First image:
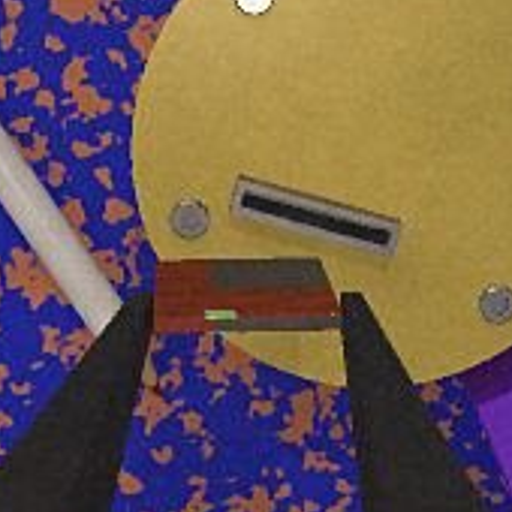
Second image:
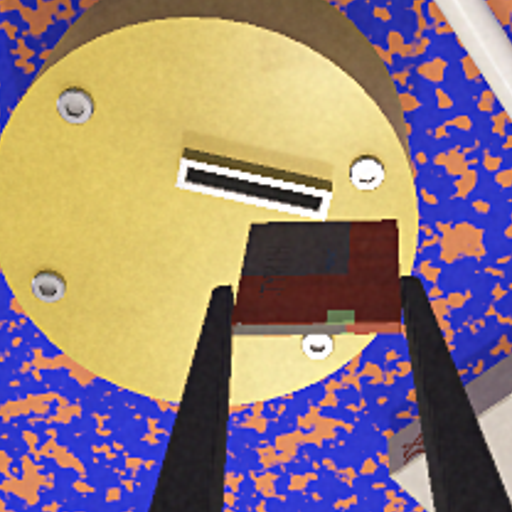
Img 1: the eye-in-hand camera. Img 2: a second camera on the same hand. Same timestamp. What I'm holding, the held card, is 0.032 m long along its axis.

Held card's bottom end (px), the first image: (238, 265)

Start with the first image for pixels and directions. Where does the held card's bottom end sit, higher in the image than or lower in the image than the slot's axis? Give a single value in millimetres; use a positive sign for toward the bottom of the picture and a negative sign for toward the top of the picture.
2

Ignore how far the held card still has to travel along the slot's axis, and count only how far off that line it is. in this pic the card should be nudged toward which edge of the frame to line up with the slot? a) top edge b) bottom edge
a
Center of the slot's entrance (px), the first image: (316, 219)

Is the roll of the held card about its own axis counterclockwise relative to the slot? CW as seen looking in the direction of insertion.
Yes

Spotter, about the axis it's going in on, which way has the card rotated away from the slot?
Counterclockwise

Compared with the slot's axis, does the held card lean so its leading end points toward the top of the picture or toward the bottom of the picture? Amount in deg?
1 degree down

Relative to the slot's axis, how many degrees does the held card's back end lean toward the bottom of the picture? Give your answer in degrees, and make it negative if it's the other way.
-1
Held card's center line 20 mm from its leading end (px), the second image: (319, 286)
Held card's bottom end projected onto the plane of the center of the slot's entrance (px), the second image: (324, 175)
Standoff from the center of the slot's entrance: 21 mm
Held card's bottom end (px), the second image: (324, 226)
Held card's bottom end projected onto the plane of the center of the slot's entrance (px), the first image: (237, 234)
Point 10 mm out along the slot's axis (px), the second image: (251, 213)
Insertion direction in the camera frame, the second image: [0.01, -0.50, 0.86]
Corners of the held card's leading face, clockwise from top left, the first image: (156, 259), (319, 257), (319, 271), (156, 273)
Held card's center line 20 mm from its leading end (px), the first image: (244, 300)
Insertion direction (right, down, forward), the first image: [-0.03, -0.24, 0.97]
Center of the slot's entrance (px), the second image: (254, 189)
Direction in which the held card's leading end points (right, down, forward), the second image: [0.04, -0.51, 0.86]
